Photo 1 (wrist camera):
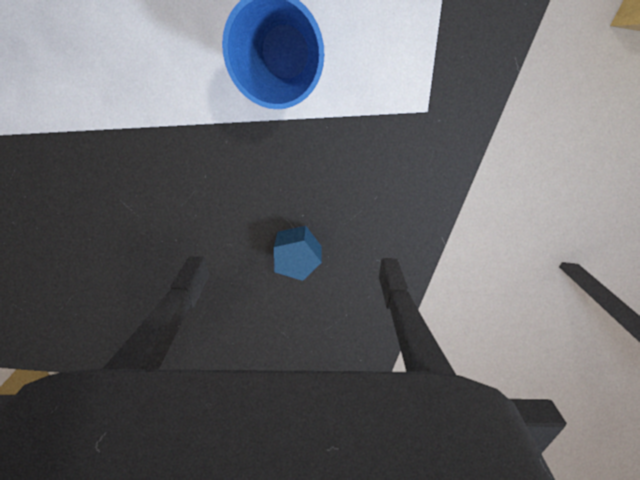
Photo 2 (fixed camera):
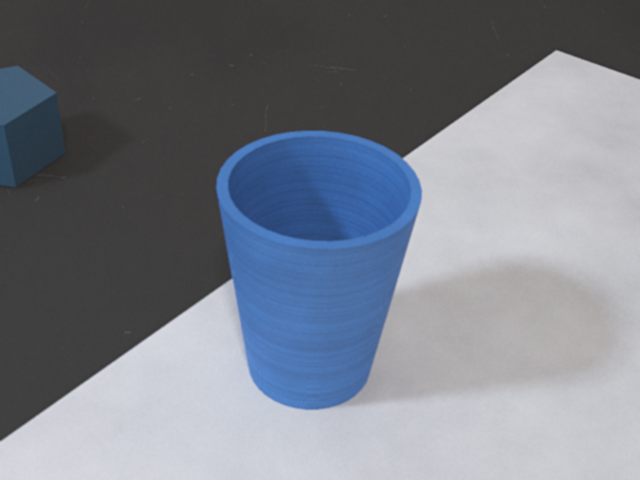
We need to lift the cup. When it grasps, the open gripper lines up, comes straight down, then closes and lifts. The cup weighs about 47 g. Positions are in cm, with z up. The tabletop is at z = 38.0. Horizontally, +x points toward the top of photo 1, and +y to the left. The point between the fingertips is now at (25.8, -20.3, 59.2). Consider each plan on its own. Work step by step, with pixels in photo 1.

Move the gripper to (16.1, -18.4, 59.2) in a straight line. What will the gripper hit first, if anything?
Path of the gripper's tip: (293, 267) to (268, 402)
Height above the table: 21.2 cm to 21.2 cm
Nothing is in the way.
Answer: Nothing

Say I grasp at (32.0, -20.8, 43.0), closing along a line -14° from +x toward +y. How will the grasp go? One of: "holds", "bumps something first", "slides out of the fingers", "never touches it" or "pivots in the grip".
Open fingertips: (304, 112) and (326, 8)
Their height above the table: 5.0 cm
Way in: clear.
The fingers overlap it by 3.1 cm from their tips.
They meet a corner or a slope.
That's too steep for friction to hold.
Answer: slides out of the fingers

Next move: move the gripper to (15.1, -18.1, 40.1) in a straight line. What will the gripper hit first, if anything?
Path of the gripper's tip: (293, 267) to (292, 238)
Height above the table: 21.2 cm to 2.1 cm
Nothing is in the way.
Answer: Nothing

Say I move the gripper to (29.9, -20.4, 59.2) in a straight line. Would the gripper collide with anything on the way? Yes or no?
Path of the gripper's tip: (293, 267) to (292, 166)
Height above the table: 21.2 cm to 21.2 cm
Nothing is in the way.
Answer: No

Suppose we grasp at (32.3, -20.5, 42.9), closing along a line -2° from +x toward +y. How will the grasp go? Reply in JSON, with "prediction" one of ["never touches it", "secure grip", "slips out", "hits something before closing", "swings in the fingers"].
Open fingertips: (309, 110) and (310, 1)
Their height above the table: 4.9 cm
Way in: clear.
The fingers overlap it by 3.2 cm from their tips.
They meet a corner or a slope.
That's too steep for friction to hold.
Answer: {"prediction": "slips out"}

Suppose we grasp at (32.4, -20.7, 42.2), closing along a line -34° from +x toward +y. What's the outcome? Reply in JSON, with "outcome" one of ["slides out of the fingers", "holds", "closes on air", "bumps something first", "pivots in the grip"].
Open fingertips: (289, 99) and (339, 11)
Their height above the table: 4.2 cm
Way in: a finger hits the cup at (279, 104).
Answer: {"outcome": "bumps something first"}
